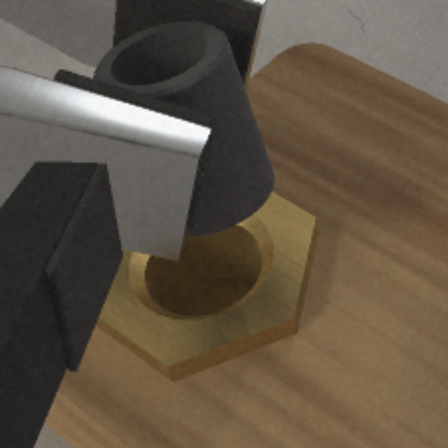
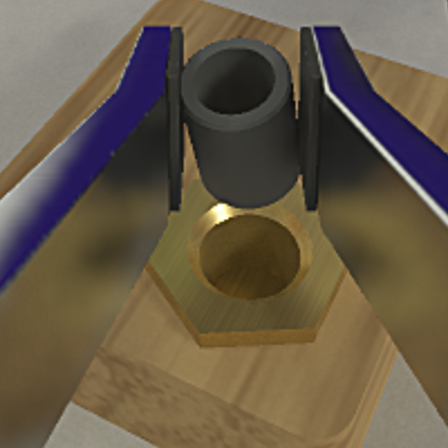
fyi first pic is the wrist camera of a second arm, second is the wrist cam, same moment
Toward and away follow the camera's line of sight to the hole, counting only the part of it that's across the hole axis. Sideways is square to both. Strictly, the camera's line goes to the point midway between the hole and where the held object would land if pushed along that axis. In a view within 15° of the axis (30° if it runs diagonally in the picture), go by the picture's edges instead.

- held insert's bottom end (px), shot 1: (214, 192)
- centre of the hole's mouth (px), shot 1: (201, 258)
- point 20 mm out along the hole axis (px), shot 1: (173, 166)
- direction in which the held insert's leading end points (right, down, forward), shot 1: [0.17, 0.79, 0.58]
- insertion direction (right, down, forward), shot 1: [0.01, 0.71, 0.71]
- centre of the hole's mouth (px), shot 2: (249, 248)
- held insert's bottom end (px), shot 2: (250, 162)
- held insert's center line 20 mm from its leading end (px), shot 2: (235, 88)
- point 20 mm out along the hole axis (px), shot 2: (252, 165)
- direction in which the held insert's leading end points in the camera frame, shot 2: [0.13, 0.68, 0.72]
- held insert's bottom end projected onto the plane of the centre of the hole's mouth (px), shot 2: (248, 225)
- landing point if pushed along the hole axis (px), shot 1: (232, 261)
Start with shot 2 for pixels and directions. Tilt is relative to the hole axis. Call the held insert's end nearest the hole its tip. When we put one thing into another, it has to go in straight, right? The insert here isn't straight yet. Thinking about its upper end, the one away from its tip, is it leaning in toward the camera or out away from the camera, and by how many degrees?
In toward the camera, 10 degrees.
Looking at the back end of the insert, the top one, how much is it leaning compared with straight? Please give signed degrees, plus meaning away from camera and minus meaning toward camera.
-10°
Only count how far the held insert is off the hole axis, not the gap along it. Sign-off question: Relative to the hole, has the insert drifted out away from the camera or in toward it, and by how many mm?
Out away from the camera, 5 mm
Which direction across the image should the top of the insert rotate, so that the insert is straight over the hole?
Right
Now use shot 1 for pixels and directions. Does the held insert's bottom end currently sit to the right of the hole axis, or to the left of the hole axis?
right
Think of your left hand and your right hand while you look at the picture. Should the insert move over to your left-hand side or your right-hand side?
It should move over to the left-hand side.
